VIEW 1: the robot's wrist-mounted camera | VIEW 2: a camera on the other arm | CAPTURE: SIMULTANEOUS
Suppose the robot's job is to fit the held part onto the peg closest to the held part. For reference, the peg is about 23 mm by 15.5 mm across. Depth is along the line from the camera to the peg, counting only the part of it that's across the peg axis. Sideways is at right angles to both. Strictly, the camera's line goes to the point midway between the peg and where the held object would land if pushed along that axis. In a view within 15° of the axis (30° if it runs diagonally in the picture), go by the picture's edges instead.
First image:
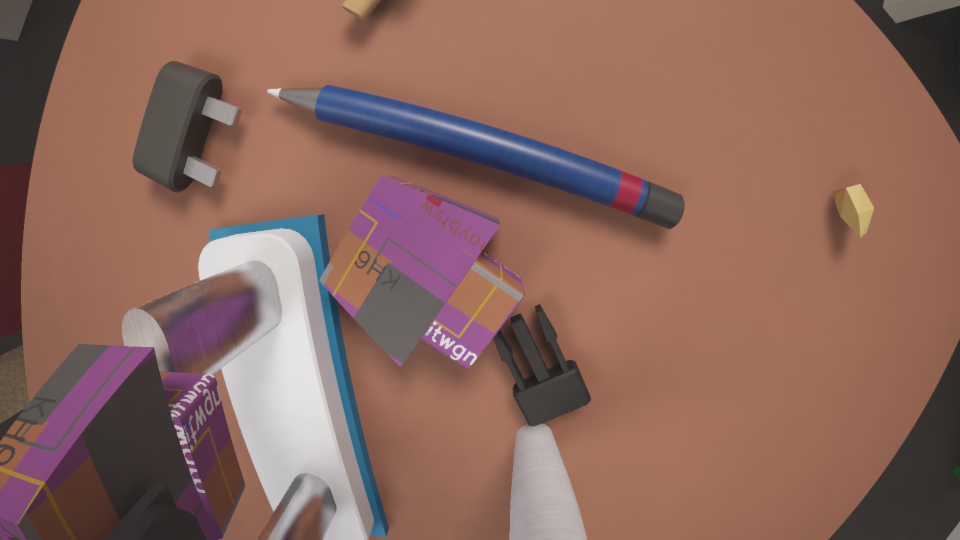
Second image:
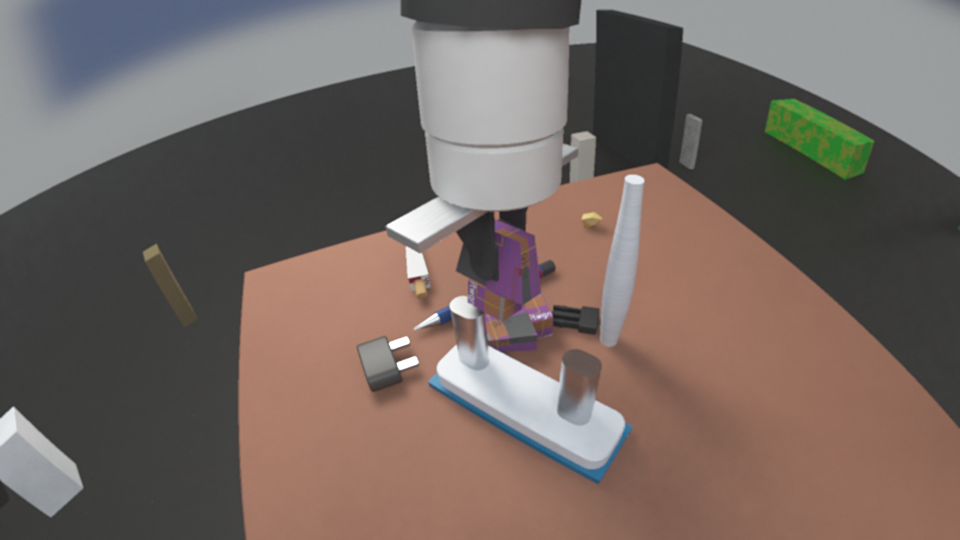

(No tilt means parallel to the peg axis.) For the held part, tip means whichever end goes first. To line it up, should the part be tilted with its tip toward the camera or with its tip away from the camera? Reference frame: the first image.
Tilt it 11° with its tip toward the camera.
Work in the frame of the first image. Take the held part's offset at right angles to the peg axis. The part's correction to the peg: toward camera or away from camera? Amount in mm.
Away from camera, 0.7 mm.
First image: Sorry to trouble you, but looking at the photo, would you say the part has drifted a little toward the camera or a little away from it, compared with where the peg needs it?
toward
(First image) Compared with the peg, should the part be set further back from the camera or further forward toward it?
Further back
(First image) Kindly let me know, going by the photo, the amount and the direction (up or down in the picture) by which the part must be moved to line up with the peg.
Up, 17.5 mm
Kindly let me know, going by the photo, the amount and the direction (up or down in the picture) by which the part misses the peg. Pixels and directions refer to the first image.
Down, 17.5 mm
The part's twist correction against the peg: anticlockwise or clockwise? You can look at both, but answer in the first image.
The twist correction is anticlockwise.
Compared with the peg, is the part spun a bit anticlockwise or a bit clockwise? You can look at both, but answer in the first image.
clockwise
